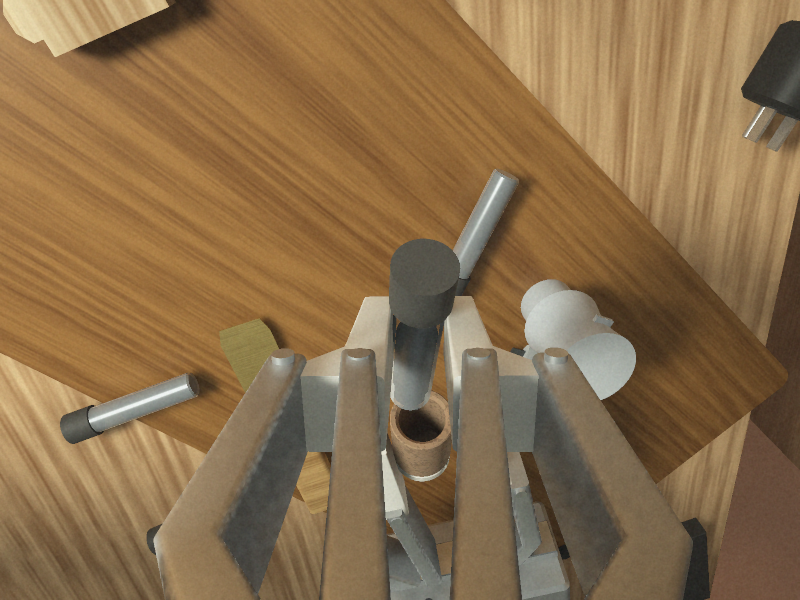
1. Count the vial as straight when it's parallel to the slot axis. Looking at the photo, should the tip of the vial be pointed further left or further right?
It should be pointed further right.
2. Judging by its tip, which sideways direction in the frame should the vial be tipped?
Right
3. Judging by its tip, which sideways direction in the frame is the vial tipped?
Left
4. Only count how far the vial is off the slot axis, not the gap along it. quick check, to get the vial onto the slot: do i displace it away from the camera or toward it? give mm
away from the camera, 3.5 mm
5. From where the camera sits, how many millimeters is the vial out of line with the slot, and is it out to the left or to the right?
4.1 mm, to the left
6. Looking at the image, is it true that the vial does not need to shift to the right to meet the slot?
No
